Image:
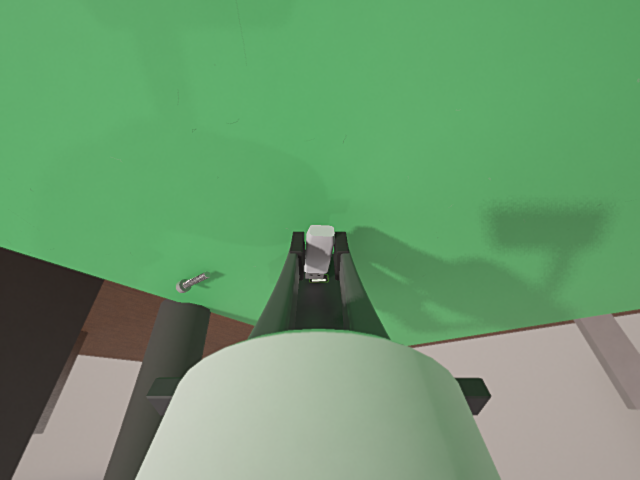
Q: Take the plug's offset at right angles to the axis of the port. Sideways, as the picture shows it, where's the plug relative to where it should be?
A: Too far left
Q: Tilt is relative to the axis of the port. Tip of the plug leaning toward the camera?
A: Yes
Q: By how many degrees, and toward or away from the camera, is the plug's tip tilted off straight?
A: 2 degrees, toward the camera.
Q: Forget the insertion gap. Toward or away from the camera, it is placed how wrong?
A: Too much toward the camera
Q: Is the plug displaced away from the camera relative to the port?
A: No
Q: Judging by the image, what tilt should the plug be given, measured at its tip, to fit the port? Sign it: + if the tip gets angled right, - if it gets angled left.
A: 3°
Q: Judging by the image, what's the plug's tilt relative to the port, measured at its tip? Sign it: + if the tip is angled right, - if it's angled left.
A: -3°
